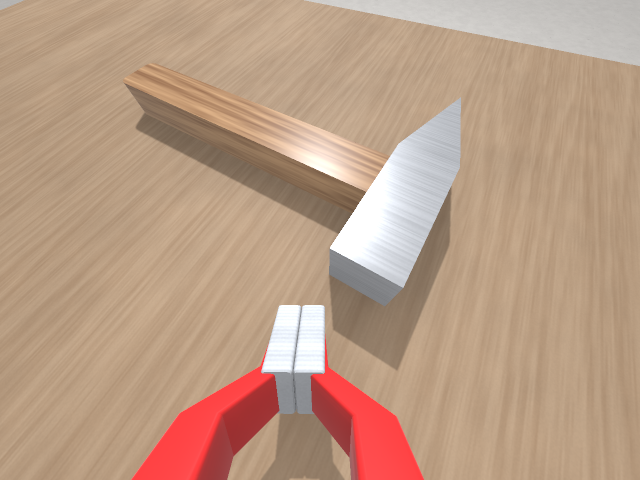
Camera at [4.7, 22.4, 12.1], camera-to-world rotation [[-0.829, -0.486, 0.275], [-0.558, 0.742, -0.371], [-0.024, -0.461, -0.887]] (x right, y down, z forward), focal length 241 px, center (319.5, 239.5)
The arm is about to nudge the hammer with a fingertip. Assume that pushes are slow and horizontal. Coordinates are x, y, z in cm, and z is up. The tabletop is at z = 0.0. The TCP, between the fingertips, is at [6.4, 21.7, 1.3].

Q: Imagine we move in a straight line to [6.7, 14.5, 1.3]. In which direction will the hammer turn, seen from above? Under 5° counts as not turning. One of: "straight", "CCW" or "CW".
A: straight

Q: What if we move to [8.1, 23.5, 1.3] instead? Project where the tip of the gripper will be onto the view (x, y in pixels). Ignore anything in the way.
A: [244, 337]

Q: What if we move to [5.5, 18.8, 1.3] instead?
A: [354, 280]

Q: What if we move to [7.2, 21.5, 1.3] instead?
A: [290, 308]
